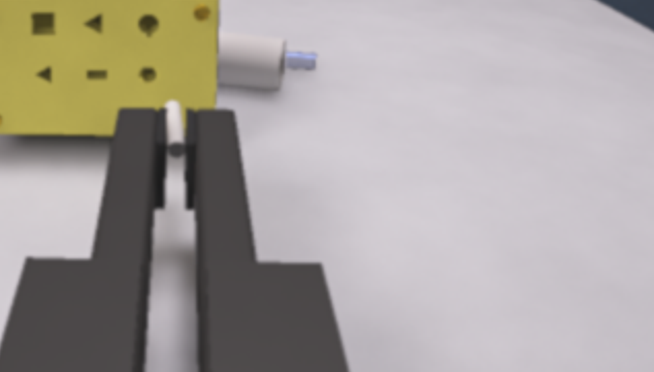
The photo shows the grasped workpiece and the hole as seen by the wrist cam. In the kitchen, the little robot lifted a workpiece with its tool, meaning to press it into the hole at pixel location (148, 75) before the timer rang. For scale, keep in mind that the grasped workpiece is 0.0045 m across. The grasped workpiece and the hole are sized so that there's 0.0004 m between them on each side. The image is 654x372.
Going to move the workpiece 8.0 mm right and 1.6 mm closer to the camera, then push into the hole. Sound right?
Not yet. That move goes the wrong way. Swing the workpiece's back end 5° farther from the camera, pivoting on its leading end. Move the workpiece 8.0 mm left and 1.6 mm closer to the camera. Then push it straight in.
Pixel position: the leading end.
(172, 108)
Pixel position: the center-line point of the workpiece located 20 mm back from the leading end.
(174, 130)
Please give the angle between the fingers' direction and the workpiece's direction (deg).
6
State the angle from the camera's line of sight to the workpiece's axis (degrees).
18
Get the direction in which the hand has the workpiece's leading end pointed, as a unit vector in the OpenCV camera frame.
[-0.02, -0.39, 0.92]
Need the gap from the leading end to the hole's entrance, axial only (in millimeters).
23.0
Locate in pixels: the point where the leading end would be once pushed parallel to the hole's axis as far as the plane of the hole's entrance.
(172, 80)
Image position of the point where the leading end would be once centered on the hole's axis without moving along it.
(145, 101)
